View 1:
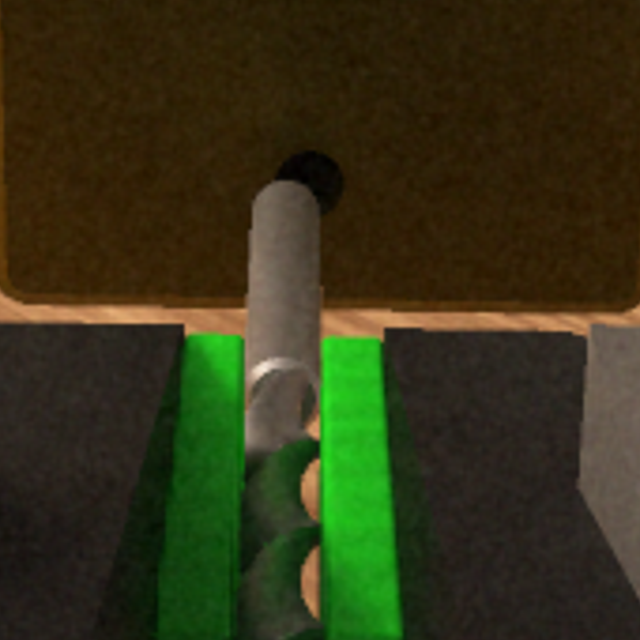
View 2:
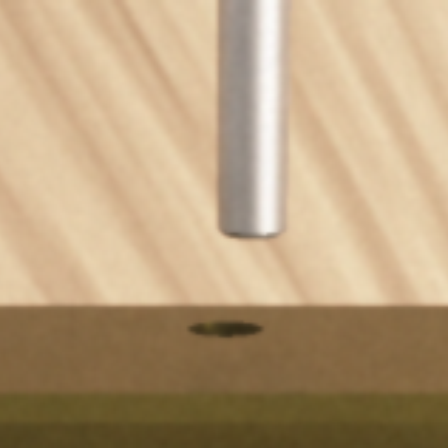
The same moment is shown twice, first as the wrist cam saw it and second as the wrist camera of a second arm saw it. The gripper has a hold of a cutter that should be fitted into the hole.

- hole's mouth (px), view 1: (309, 184)
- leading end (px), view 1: (285, 210)
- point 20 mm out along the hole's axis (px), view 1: (311, 314)
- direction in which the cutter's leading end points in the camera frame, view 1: [0.01, -0.35, 0.94]
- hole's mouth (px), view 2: (225, 329)
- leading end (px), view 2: (252, 234)
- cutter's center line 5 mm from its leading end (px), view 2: (253, 120)
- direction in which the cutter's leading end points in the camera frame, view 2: [0.00, 0.92, 0.40]
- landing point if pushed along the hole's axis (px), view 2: (251, 328)
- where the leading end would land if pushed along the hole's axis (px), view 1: (286, 186)
